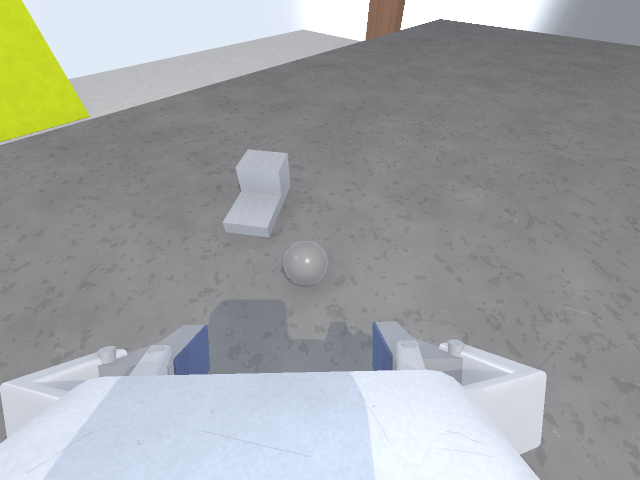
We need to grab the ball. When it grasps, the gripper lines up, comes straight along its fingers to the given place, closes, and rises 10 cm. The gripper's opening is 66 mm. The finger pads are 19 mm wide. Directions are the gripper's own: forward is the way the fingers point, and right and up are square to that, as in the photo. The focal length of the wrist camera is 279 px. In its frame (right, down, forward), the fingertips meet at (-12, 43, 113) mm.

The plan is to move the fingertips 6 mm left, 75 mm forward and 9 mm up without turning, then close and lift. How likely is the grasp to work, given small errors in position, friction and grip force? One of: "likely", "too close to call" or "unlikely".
unlikely

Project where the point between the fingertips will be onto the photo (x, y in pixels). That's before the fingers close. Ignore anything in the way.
(290, 278)

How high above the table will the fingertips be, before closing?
18 mm

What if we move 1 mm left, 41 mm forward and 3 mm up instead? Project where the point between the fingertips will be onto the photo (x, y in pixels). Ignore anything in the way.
(294, 303)

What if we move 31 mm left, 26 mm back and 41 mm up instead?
(173, 259)

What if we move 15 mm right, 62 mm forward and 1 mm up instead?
(323, 294)

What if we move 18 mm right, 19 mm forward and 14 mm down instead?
(331, 354)

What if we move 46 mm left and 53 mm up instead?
(165, 215)

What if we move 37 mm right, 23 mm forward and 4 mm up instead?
(370, 313)

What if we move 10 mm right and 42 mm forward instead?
(315, 308)

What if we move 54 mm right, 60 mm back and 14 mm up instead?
(546, 426)
